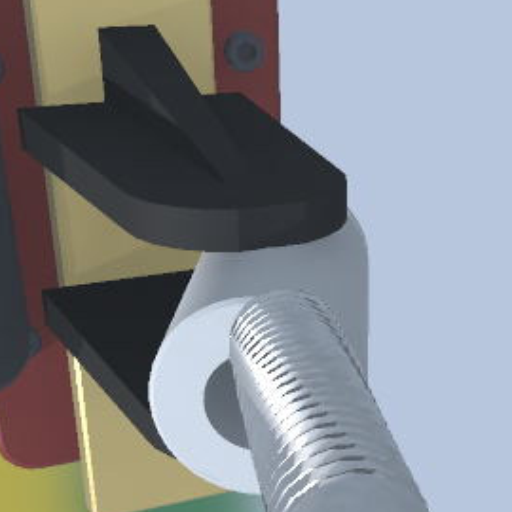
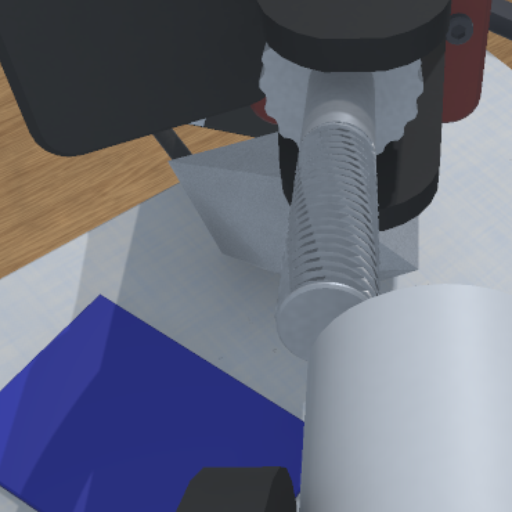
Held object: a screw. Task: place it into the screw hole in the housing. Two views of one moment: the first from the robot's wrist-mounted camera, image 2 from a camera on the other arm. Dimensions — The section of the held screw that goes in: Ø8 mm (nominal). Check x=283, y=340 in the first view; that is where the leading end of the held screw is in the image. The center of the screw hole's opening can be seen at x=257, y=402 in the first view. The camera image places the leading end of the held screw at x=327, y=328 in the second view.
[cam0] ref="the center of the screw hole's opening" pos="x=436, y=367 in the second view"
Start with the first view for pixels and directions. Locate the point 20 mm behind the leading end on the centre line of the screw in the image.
x=332, y=478

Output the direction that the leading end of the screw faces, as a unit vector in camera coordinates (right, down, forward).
[-0.18, -0.45, 0.88]

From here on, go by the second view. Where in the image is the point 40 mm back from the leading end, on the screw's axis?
x=340, y=104

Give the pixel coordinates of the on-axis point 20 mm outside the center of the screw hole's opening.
x=424, y=172

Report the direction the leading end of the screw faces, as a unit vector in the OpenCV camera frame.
[0.00, 0.67, -0.74]

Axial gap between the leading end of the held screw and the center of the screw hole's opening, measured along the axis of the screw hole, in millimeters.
5.7 mm

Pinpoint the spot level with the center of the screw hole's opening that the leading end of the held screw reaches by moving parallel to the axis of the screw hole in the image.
x=324, y=391

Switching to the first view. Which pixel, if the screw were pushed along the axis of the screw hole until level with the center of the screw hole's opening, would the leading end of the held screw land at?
x=289, y=310

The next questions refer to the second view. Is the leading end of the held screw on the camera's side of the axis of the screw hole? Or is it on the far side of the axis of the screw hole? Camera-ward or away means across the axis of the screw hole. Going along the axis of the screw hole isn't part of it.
far side

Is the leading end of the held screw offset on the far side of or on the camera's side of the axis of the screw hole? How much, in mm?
far side, 2.6 mm

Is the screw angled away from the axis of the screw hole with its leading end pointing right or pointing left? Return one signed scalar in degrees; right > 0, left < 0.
+0.4

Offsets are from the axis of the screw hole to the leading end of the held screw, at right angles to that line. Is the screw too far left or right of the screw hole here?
left

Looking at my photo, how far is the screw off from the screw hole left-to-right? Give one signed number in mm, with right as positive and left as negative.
-7.6 mm

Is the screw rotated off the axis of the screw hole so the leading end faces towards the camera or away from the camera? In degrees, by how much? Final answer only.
towards, 11.6°

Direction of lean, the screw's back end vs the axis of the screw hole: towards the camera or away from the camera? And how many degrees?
away, 11.6°
